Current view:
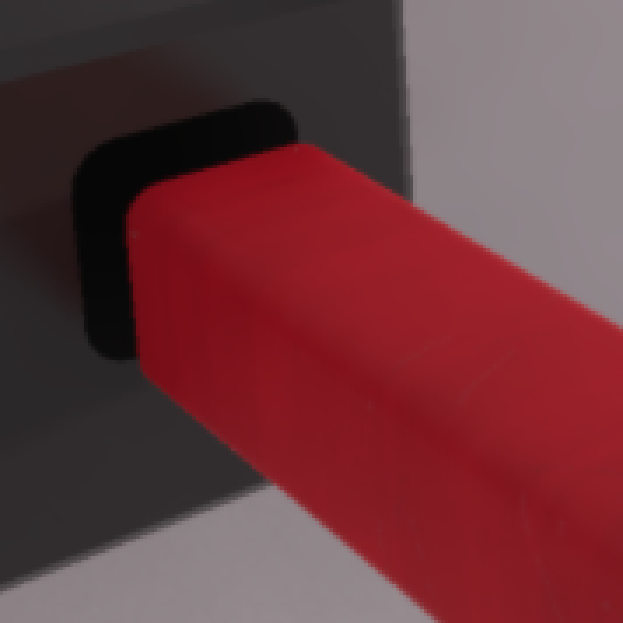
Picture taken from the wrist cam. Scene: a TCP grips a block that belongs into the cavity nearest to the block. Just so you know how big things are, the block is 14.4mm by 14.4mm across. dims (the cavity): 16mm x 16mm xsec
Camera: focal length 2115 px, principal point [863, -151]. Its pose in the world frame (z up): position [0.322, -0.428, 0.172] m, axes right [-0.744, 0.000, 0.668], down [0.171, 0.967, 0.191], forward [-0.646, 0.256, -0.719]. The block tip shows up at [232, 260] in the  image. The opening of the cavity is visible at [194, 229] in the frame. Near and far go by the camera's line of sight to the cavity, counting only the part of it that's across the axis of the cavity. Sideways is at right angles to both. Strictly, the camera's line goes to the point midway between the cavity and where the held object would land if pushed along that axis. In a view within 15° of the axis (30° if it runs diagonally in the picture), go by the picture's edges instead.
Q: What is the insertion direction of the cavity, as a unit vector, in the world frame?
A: [0.00, 0.00, -1.00]
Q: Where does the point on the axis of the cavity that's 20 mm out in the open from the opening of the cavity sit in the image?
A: [338, 334]
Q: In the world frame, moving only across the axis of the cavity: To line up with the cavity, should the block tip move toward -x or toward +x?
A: +x
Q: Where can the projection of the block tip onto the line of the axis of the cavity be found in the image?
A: [209, 240]
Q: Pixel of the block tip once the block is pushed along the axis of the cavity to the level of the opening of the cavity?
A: [217, 248]
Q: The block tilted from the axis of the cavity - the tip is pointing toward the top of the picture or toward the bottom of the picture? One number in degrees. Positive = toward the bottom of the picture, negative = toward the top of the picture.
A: 0
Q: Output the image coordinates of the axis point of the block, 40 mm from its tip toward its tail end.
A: [575, 502]
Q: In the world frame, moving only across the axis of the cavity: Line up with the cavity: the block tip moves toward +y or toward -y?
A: -y
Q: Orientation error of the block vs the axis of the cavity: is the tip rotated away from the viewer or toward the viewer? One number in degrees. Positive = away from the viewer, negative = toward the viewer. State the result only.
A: 0
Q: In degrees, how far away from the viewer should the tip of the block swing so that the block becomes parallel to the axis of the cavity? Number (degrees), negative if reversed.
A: 0
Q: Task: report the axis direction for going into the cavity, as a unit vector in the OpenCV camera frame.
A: [-0.67, -0.19, 0.72]
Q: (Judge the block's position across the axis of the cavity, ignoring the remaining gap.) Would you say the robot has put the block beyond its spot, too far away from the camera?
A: Yes
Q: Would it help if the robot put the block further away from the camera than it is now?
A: No
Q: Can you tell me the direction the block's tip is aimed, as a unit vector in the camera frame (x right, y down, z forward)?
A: [-0.68, -0.19, 0.71]
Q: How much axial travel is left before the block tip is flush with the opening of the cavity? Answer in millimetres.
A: 2.4 mm
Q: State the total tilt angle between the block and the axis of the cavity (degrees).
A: 1°
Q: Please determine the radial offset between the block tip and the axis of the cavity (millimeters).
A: 2.4 mm
